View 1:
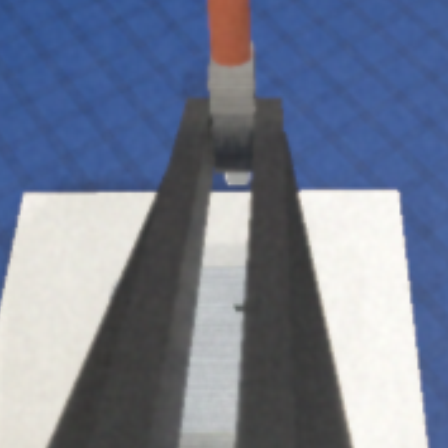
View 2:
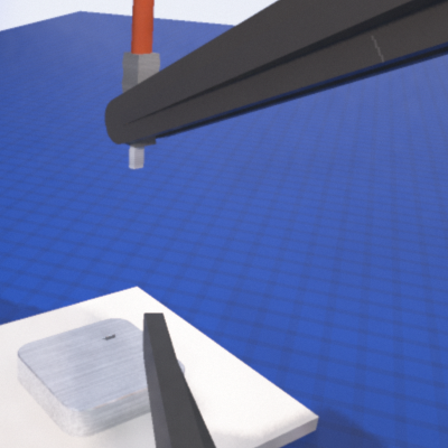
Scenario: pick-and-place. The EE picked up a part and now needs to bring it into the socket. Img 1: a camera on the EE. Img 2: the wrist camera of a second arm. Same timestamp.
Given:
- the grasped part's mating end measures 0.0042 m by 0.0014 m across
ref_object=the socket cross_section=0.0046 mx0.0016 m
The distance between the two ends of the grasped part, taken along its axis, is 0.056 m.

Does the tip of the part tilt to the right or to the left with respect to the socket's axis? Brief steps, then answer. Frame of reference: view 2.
Tip at (137, 167)
30 mm back along its center line: (141, 45)
If it were straight, that would be at (146, 45)
The difference has a component of 4.5 px to the left
At about 4.24 px/mm, that's 4.5 / 4.24 = 1.1 mm
Its rear end leans asin(1.1 / 30) = 2° that way, so its tip points to the right
Answer: Right
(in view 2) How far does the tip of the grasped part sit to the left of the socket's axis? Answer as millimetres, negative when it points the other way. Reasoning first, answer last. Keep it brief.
Tip at (137, 167), socket at (109, 337)
Gap along the axis ≈ 54.7 mm
Pushed straight in, it lands at (123, 347)
Its miss has a component of 14.6 px to the right
Scale that way ≈ 3.4 px/mm
Offset = 14.6 / 3.4 = 4.3 mm
Answer: -4.3
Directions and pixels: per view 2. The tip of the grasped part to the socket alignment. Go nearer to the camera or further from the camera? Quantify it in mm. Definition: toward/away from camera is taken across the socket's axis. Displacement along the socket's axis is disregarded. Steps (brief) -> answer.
View 2: tip at (137, 167), socket at (109, 337)
View 1: tip at (237, 181), socket at (243, 307)
Let g be the gap along the axis, d the offset away from view 2's camera, and s the offset to the right in view 2
s ≈ 4.3 mm
In view 2 it looks 43.5 mm out along the axis: 0.84 g + 0.54 d - 0.01 s = 43.5
In view 1 it looks 0.1 mm across the axis (right is positive): 0.65 d + 0.76 s = 0.1
Solving: g = 55.0 mm, d = -4.9 mm
Answer: Further, 4.9 mm
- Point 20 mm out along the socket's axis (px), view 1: (241, 257)
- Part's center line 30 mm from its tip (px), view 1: (230, 47)
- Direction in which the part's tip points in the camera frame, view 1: [0.00, 0.73, 0.69]
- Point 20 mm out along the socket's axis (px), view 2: (113, 278)
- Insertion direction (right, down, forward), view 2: [-0.04, 0.89, 0.45]
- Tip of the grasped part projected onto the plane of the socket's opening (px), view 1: (245, 337)
